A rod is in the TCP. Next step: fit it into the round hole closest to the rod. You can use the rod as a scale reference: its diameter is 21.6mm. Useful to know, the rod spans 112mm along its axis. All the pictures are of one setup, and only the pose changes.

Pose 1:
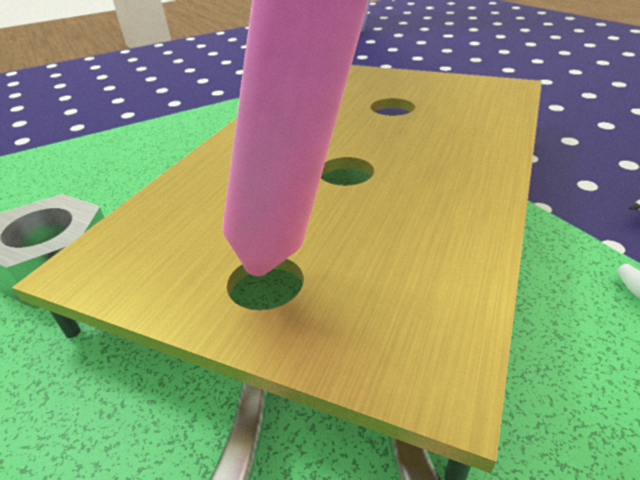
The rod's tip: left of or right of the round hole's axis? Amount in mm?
left, 2 mm

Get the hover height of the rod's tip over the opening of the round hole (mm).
6 mm

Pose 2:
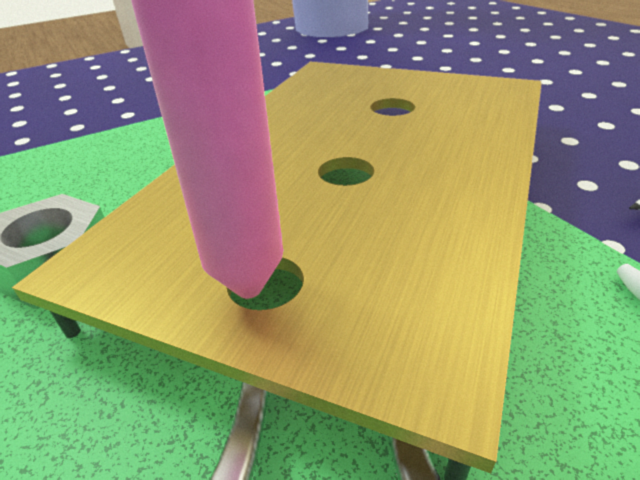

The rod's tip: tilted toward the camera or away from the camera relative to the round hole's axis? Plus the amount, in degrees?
toward, 2°

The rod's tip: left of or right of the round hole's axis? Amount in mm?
left, 5 mm

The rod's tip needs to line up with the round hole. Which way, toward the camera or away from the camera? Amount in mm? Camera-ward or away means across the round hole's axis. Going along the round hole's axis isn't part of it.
away, 3 mm

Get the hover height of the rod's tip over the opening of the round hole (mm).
1 mm
